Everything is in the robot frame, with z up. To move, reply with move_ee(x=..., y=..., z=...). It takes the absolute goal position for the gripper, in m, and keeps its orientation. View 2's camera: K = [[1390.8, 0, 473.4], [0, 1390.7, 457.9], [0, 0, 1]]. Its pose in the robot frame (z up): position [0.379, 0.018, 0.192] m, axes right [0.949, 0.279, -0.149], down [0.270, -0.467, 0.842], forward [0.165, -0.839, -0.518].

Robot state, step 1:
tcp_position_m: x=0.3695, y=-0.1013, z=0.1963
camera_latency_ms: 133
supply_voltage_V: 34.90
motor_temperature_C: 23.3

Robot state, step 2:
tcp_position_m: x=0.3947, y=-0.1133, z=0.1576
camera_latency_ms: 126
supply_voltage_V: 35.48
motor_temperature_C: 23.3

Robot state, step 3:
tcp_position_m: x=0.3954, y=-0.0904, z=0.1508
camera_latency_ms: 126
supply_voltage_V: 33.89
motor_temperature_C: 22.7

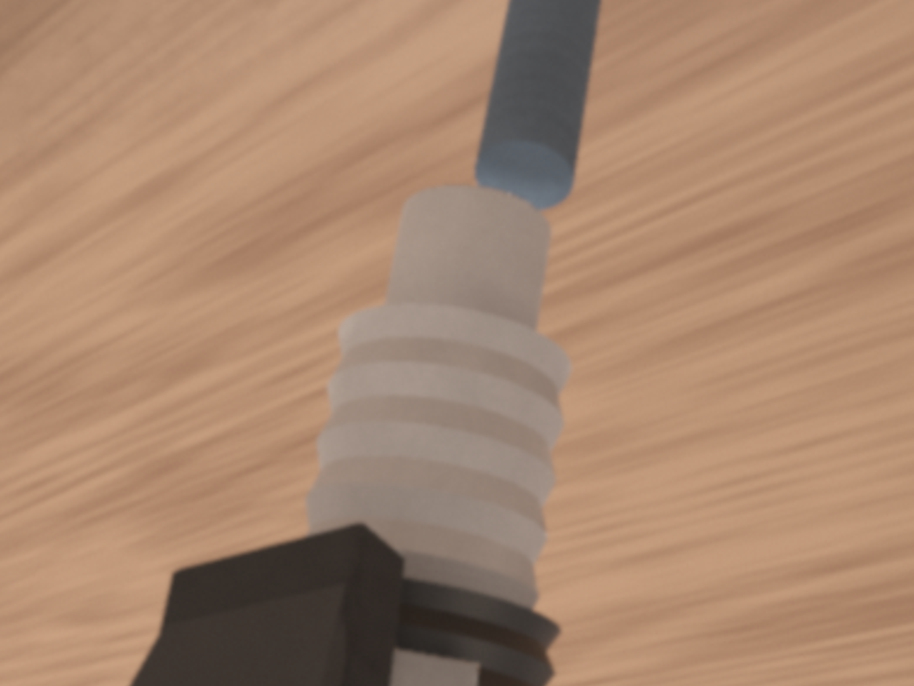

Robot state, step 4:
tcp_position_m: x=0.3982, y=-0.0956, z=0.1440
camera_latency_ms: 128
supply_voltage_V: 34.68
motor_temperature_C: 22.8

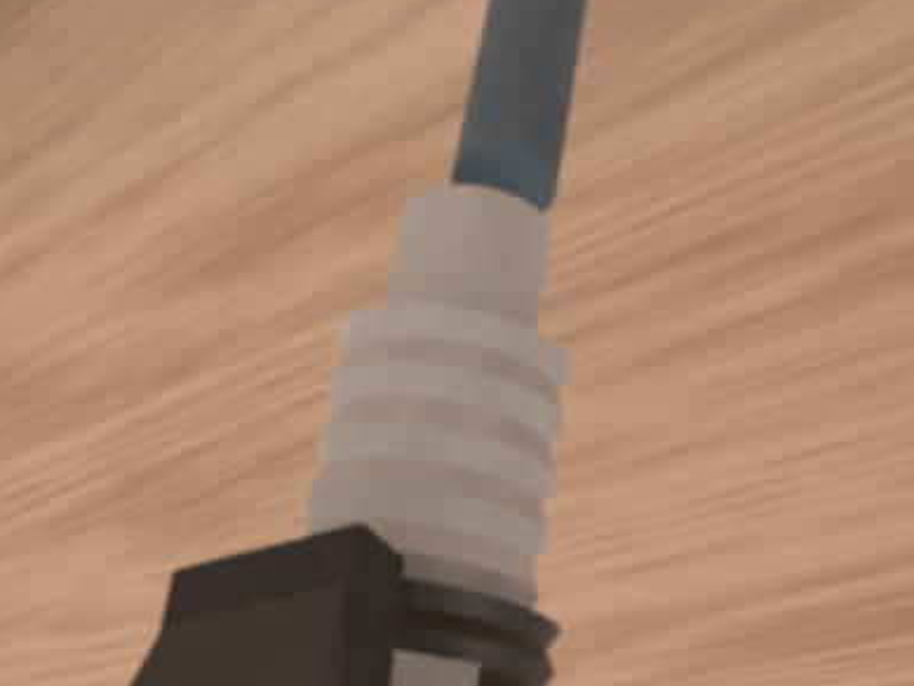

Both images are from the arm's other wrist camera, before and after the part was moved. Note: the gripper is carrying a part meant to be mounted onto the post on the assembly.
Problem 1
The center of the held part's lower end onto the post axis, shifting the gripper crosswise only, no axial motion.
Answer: move_ee(x=0.3999, y=-0.0943, z=0.1440)

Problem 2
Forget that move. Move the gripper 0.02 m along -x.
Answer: move_ee(x=0.3782, y=-0.0956, z=0.1440)

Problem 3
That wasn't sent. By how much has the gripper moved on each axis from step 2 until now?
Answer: x=0.0035, y=0.0177, z=-0.0136

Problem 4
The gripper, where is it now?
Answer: x=0.3982, y=-0.0956, z=0.1440
